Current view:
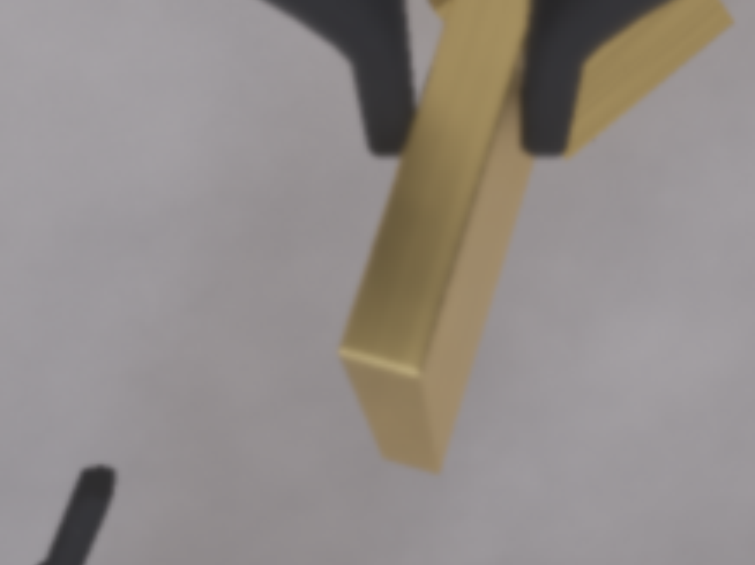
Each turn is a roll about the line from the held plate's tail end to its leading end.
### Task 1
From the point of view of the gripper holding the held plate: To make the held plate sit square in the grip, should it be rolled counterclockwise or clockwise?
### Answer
counterclockwise
